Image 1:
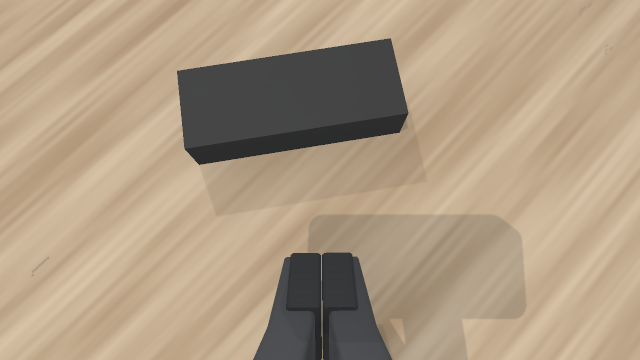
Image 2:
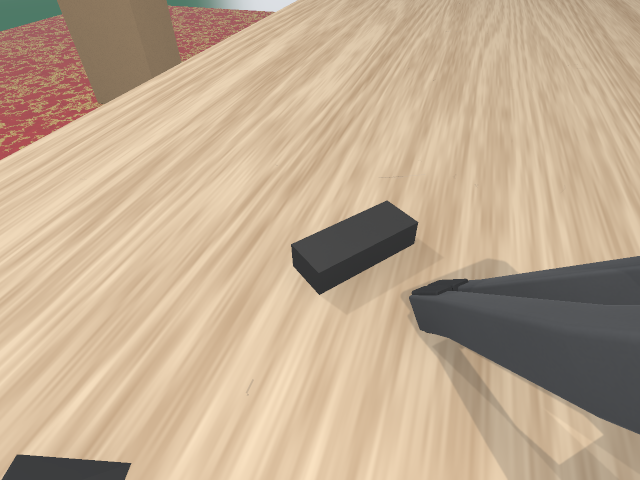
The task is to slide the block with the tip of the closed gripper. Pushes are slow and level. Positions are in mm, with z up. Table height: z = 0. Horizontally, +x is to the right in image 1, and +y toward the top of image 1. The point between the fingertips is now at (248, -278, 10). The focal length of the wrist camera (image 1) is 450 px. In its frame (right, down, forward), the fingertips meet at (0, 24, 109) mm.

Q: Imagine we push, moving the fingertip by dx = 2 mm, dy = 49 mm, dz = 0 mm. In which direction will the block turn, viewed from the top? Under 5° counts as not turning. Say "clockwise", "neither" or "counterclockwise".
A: counterclockwise

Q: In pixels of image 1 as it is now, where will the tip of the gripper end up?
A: (330, 94)
